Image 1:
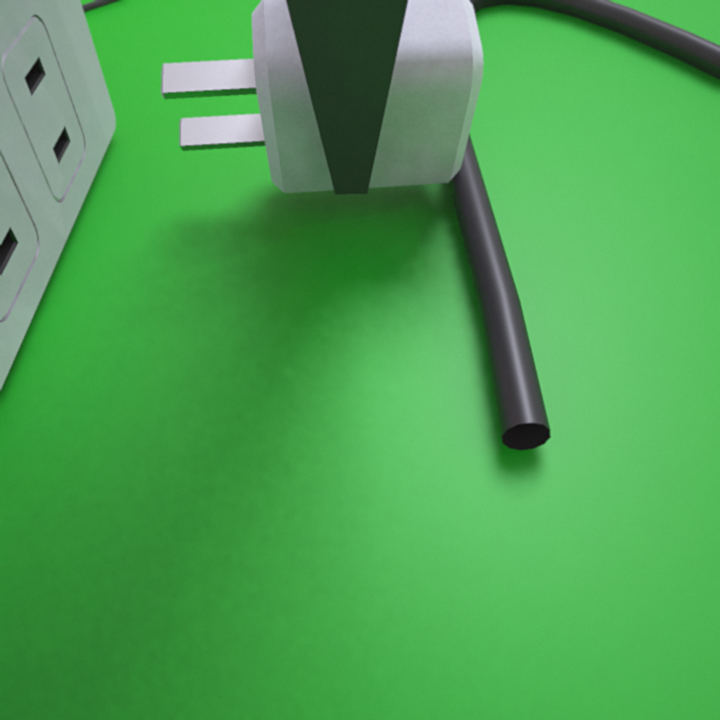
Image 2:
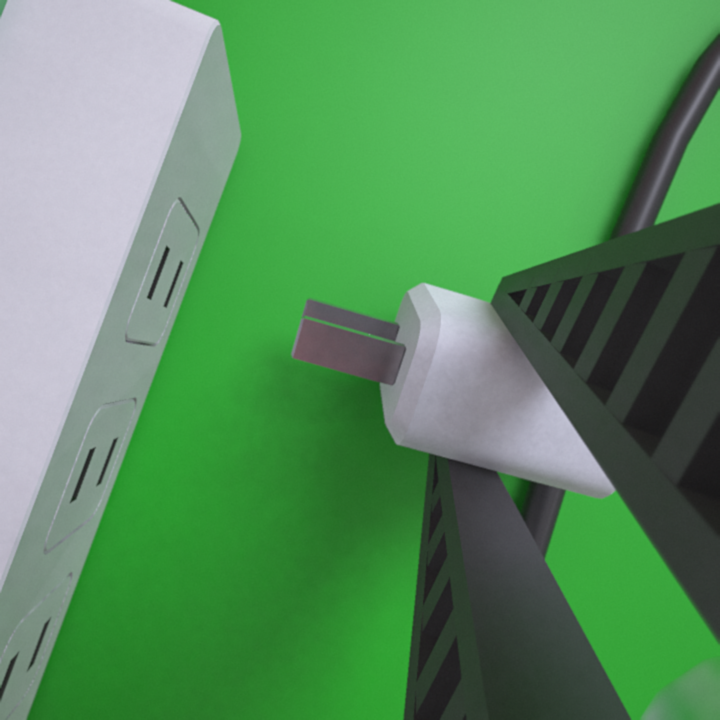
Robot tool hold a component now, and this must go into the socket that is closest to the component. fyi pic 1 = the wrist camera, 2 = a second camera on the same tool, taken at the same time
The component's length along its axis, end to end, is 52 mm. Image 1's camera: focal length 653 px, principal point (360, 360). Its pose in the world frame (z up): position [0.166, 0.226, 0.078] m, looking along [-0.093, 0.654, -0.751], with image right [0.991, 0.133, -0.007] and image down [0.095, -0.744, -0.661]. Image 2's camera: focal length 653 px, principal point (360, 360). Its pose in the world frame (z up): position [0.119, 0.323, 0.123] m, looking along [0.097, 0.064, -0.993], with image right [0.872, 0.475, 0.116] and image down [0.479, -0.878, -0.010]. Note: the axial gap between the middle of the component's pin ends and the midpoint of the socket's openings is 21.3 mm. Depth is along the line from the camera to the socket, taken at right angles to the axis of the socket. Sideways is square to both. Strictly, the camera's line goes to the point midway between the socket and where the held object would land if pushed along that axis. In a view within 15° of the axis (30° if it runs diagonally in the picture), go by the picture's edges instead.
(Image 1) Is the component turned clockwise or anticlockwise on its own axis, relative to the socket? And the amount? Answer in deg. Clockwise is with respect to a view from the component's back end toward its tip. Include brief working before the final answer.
Across its tip, its midline runs from (171, 123) to (171, 95)
Matched to the socket, that would run from (169, 118) to (173, 100)
So it's rolled about 19° anticlockwise
So: anticlockwise, 19 deg

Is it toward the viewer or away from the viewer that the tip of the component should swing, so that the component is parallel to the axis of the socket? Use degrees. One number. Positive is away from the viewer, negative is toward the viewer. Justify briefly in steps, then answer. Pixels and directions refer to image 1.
Tip at (171, 109)
50 mm back along its center line: (452, 93)
If it were straight, that would be at (455, 104)
The difference has a component of 2.6 px away from the viewer
At about 0.84 px/mm, that's 2.6 / 0.84 = 3.1 mm
Its back end leans asin(3.1 / 50) = 4° that way, so its tip points toward the viewer
So: 4

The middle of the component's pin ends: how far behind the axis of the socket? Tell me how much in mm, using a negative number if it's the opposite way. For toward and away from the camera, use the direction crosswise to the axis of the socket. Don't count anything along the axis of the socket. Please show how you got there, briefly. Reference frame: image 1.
Image 1: tip at (171, 109), socket at (49, 111)
Image 2: tip at (299, 325), socket at (166, 278)
Let g be the gap along the axis, d the offset away from image 1's camera, and s the offset downward in image 1
s ≈ 0.0 mm
In image 1 it looks 19.7 mm out along the axis: 0.92 g + 0.39 d = 19.7
In image 2 it looks -0.3 mm across the axis (down is positive): -0.86 d + 0.52 s = -0.3
Solving: g = 21.3 mm, d = 0.3 mm
So: 0.3

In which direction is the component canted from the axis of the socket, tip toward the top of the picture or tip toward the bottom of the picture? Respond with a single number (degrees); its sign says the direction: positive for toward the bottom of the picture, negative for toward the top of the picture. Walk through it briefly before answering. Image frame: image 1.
Tip at (171, 109)
50 mm back along its center line: (452, 93)
If it were straight, that would be at (455, 104)
The difference has a component of 11.4 px toward the top of the picture
At about 6.04 px/mm, that's 11.4 / 6.04 = 1.9 mm
Its back end leans asin(1.9 / 50) = 2° that way, so its tip points toward the bottom of the picture
So: 2
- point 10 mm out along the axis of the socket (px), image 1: (106, 110)
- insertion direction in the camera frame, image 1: [-1.00, 0.02, -0.01]
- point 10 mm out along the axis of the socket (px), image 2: (229, 301)
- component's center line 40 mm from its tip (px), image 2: (537, 393)
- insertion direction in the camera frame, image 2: [-0.93, -0.34, -0.11]
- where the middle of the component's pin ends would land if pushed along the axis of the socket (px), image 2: (167, 277)
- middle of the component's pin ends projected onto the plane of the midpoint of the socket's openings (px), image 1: (50, 111)

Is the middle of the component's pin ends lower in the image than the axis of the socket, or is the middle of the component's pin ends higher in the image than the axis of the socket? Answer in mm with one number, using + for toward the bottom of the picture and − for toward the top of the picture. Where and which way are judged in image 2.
-0.3

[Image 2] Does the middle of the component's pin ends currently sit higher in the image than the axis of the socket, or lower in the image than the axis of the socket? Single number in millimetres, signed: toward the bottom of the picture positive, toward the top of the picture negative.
-0.3
